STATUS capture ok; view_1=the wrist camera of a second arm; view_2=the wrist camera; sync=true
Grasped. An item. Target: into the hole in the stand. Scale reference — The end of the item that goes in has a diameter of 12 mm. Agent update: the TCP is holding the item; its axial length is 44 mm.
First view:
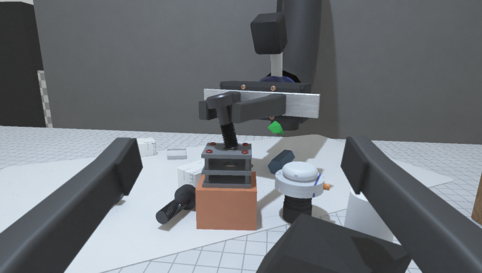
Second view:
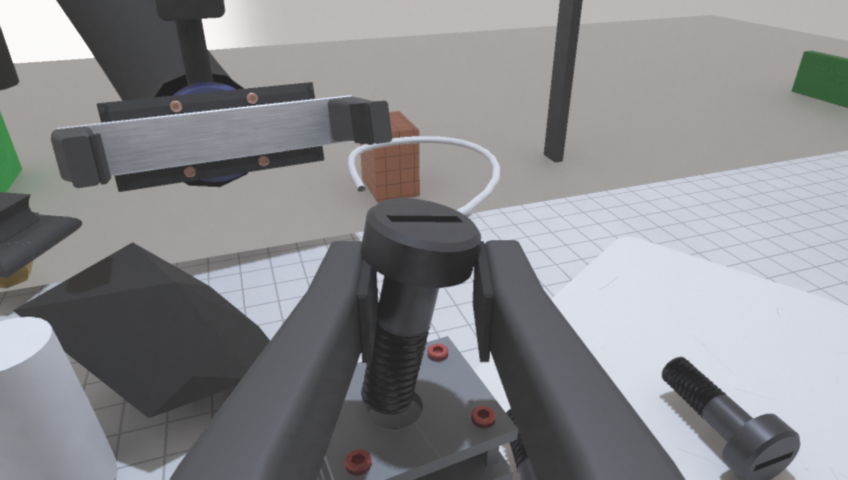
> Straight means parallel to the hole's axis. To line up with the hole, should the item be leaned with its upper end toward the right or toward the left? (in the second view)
Its upper end should be leaned toward the left.
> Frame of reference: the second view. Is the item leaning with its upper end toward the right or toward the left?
Its upper end is leaning toward the right.
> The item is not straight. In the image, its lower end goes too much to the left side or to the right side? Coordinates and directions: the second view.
left
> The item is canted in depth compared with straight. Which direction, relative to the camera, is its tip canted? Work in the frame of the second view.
Toward the camera
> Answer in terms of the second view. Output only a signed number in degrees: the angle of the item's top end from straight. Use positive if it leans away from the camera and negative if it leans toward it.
4
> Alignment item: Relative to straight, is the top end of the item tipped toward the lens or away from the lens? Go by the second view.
The top end is tipped 4° away from the lens.
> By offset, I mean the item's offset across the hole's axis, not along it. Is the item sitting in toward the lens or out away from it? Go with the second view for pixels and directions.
out
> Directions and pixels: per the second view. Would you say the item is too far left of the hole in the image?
Yes
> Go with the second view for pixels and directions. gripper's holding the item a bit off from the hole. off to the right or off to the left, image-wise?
to the left
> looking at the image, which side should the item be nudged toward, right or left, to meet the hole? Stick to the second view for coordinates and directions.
right
